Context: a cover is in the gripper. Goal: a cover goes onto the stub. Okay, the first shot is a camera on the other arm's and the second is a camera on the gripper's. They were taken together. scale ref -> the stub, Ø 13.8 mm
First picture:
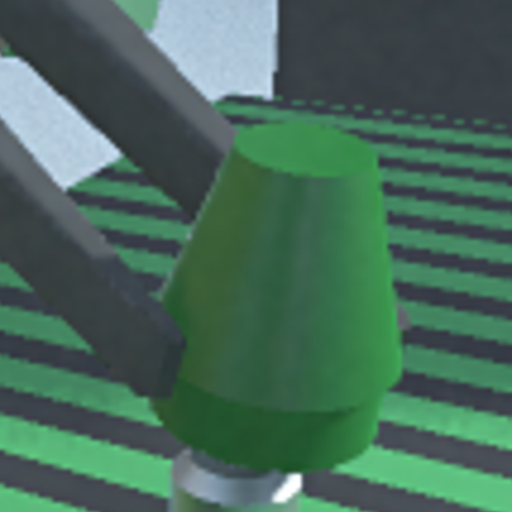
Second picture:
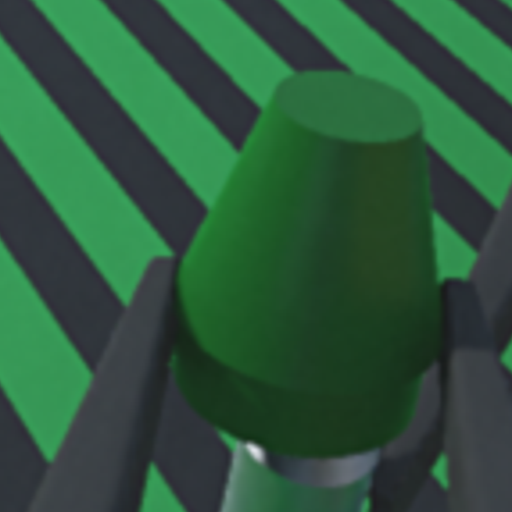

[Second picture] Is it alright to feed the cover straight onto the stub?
No. Tilt the cover's top 2° right and 7° toward the camera, pivoting on its leading end. Move the cover 2.9 mm right and 0.7 mm away from the camera. Then slide it straight on.
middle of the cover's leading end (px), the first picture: (260, 409)
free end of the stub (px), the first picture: (236, 456)
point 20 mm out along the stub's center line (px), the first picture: (245, 283)
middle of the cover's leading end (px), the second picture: (294, 379)
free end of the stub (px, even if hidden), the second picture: (314, 418)
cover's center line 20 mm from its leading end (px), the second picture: (329, 202)
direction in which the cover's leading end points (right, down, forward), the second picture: [-0.14, 0.91, 0.38]
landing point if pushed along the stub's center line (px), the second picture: (285, 415)
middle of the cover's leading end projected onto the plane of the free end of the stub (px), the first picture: (258, 449)
